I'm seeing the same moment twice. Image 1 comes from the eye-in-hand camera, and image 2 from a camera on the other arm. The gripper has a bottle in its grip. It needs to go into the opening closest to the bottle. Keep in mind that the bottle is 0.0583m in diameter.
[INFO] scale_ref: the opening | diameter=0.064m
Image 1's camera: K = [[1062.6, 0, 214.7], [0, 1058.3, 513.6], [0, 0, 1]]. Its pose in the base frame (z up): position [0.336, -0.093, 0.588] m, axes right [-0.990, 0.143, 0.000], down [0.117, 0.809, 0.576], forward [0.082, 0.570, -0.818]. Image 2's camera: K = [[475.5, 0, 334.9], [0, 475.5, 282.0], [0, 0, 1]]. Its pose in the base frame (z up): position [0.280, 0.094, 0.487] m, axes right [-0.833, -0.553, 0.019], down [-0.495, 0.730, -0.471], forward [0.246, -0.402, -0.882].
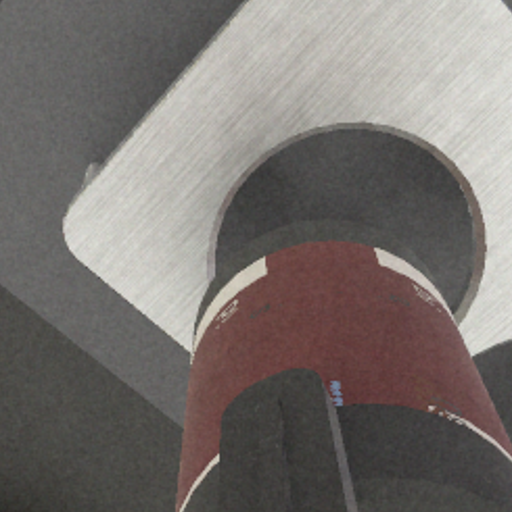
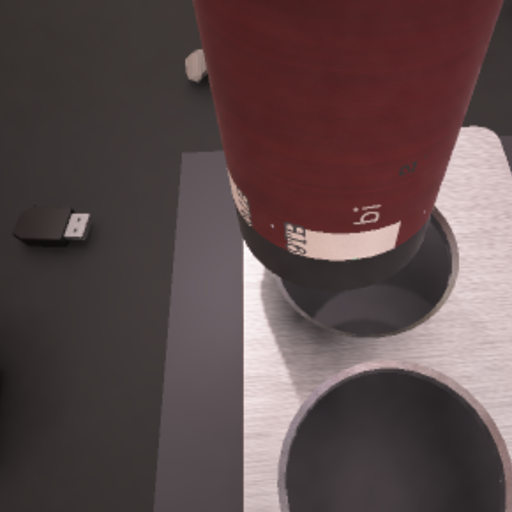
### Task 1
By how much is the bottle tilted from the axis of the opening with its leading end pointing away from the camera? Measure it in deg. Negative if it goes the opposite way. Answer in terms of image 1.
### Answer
+3.6
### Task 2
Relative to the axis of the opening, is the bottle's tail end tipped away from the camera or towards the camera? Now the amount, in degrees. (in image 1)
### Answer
Towards, 3.6°
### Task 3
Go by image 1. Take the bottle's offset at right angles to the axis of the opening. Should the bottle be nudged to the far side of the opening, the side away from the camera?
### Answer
No
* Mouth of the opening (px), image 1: (345, 264)
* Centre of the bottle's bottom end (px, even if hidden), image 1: (319, 342)
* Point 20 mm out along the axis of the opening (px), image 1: (354, 298)
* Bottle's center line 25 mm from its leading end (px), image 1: (327, 387)
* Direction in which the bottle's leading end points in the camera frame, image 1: [0.02, -0.53, 0.85]
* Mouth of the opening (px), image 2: (364, 250)
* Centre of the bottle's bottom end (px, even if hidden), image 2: (332, 214)
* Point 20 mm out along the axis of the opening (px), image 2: (369, 217)
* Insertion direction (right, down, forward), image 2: [-0.02, 0.47, 0.88]
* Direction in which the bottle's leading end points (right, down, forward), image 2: [-0.04, 0.52, 0.85]
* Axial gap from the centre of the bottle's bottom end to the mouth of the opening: 23.6 mm
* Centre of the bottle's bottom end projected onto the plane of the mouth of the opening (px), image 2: (331, 253)
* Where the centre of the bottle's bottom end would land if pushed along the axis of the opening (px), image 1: (312, 300)
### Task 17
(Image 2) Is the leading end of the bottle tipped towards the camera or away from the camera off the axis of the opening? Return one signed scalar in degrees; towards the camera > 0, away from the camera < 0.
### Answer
+3.5
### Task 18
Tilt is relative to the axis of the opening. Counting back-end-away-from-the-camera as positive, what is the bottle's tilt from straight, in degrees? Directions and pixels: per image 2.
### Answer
3.5 degrees
